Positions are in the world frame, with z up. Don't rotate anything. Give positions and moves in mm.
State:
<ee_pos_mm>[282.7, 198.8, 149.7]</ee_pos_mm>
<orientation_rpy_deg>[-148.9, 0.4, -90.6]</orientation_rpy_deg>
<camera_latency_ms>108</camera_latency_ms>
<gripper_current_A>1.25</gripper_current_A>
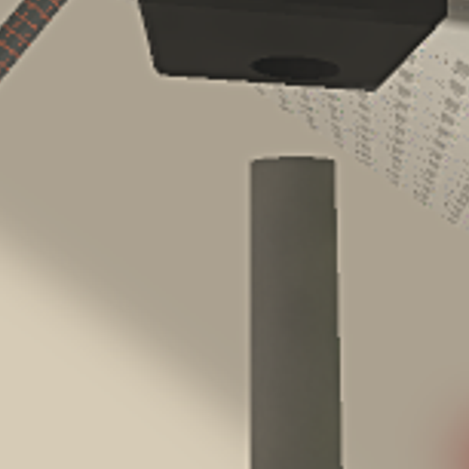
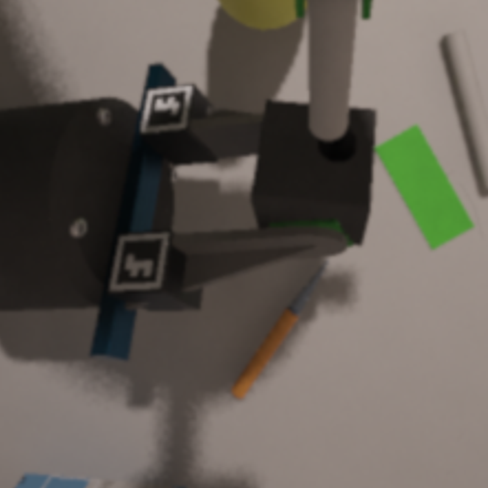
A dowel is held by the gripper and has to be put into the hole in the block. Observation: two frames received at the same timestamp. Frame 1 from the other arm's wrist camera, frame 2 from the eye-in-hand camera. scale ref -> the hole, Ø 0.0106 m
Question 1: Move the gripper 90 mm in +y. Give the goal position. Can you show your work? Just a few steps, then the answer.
Now at [282.7, 198.8, 149.7]
Move by [0.0, 90.0, 0.0]
x: 282.7 + 0.0 = 282.7
y: 198.8 + 90.0 = 288.8
z: 149.7 + 0.0 = 149.7
Final answer: [282.7, 288.8, 149.7]
